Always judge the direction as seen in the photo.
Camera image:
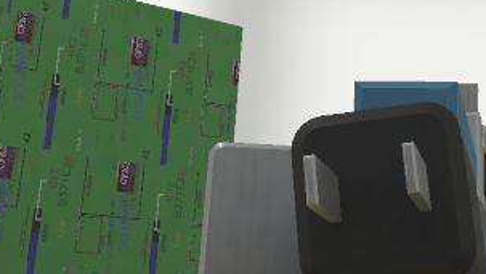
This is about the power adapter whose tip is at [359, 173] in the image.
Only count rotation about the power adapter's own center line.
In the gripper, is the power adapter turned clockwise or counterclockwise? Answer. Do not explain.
counterclockwise

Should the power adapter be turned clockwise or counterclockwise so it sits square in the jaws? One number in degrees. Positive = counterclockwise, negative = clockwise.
-8

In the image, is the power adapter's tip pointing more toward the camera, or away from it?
toward
